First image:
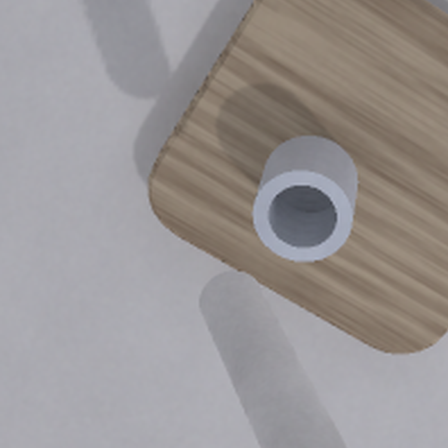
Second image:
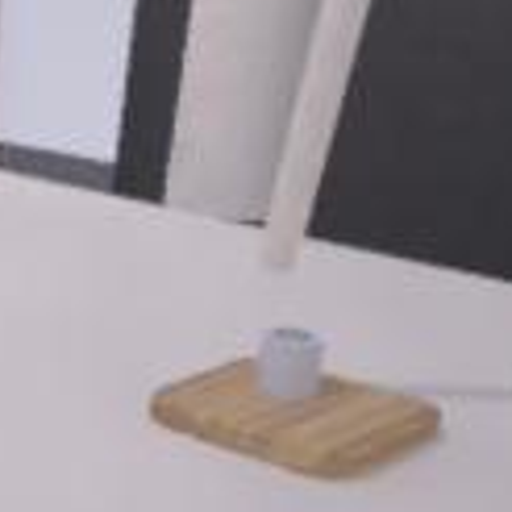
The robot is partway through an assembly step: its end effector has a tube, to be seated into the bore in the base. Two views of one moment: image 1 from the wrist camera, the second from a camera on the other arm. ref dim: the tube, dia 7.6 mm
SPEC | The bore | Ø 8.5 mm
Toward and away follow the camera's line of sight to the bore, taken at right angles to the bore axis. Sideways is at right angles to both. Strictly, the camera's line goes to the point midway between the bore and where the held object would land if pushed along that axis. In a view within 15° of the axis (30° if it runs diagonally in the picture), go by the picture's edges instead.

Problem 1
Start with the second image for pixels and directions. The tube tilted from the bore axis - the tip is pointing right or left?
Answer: left
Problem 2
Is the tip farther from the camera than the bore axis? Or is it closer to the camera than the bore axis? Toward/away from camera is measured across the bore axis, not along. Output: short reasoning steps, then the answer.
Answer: The second image: tip at (275,263), bore at (294,334)
The first image: tip at (231,300), bore at (302,216)
Let g be the gap along the axis, d the offset away from the second image's camera, and s the offset to the right in the second image
s ≈ -6.0 mm
In the second image it looks 14.0 mm out along the axis: 0.96 g + 0.26 d = 14.0
In the first image it looks -6.1 mm across the axis (right is positive): -0.99 d - 0.11 s = -6.1
Solving: g = 12.7 mm, d = 6.8 mm
Final answer: farther
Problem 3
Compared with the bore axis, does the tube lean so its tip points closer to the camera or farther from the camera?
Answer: farther
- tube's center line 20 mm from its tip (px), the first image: (268,375)
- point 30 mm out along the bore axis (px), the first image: (277,331)
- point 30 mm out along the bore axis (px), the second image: (321,188)
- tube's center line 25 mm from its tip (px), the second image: (304,154)
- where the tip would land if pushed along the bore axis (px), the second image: (265,322)
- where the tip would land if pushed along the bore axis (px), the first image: (244,254)
